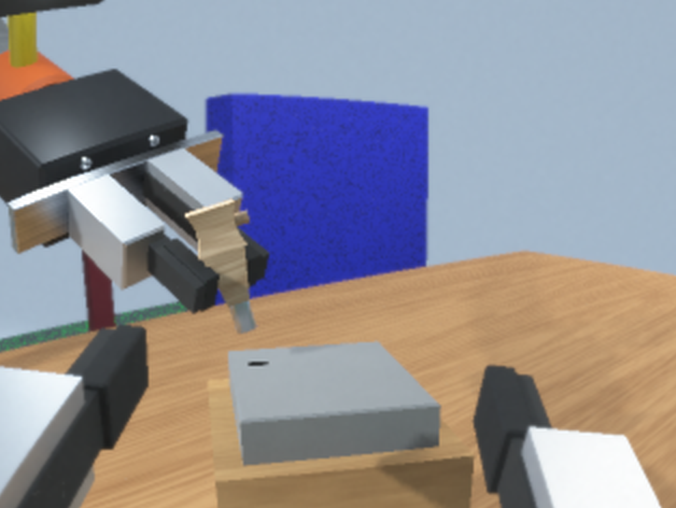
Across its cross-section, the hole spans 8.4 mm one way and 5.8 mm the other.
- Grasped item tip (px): [247, 329]
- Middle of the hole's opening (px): [258, 363]
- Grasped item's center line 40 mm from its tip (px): [215, 229]
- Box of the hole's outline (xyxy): [247, 361, 268, 366]
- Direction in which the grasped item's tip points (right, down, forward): [0.24, 0.89, 0.40]
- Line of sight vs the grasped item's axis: 73°
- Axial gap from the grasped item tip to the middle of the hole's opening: 13.6 mm
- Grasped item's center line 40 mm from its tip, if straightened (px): [242, 224]
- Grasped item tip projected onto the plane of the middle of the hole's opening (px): [248, 364]
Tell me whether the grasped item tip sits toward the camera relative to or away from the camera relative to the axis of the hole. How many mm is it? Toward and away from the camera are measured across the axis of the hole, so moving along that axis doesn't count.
Can't tell exactly from this view: somewhere between 7.0 mm toward and 4.0 mm away. A closer look or another angle would help.
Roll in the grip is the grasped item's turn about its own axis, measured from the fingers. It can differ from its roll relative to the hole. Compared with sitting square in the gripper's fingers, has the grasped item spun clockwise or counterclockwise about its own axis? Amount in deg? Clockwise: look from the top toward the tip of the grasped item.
Hard to tell from this view: somewhere between 68° clockwise and 20° clockwise. A closer look or another angle would help.
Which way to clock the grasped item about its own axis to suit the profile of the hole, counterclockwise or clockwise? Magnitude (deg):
Hard to tell from this view: probably between 43° clockwise and 5° counterclockwise. A closer look or another angle would help.
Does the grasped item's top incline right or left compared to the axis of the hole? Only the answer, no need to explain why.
Left
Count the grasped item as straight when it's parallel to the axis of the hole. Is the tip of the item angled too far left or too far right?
Too far right
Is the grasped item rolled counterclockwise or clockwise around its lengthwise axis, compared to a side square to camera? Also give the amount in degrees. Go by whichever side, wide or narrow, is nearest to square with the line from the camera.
Unclear from this view: probably between 24° clockwise and 24° counterclockwise. I'd look again from closer, or from another side.
